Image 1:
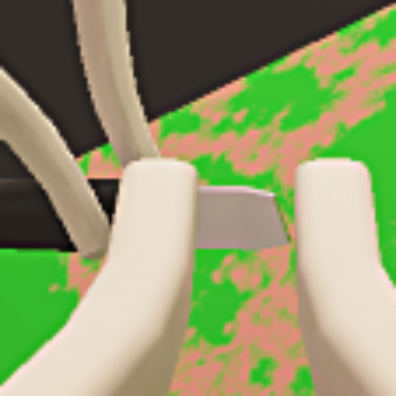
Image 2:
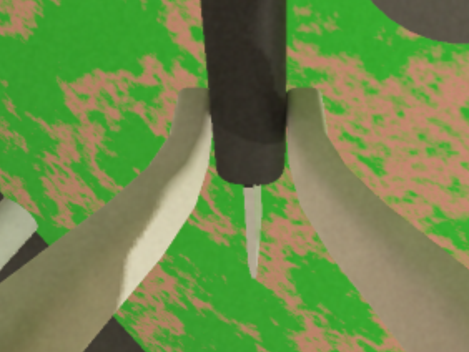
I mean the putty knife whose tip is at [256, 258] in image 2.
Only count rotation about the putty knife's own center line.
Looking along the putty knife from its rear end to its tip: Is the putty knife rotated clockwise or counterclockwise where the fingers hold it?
clockwise
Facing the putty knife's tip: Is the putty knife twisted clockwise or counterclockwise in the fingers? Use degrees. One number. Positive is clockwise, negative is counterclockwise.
-5
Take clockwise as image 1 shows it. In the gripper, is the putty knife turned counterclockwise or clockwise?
counterclockwise
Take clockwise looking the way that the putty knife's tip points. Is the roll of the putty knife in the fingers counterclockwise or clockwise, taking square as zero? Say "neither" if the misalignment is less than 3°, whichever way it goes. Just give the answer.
clockwise
